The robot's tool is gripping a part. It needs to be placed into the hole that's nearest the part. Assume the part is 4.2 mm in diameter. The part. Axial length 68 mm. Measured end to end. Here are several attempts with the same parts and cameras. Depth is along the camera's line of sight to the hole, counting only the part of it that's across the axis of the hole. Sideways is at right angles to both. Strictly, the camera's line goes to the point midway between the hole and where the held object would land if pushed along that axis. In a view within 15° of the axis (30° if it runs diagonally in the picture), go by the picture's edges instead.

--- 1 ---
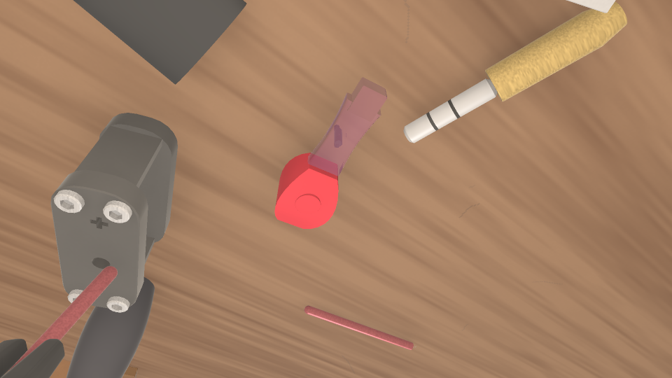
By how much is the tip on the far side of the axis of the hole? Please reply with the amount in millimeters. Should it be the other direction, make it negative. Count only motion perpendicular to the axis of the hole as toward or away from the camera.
-3.3
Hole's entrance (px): (101, 263)

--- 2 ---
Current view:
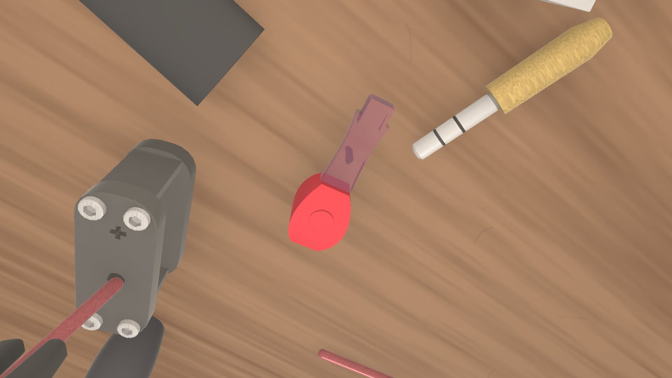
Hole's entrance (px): (115, 279)
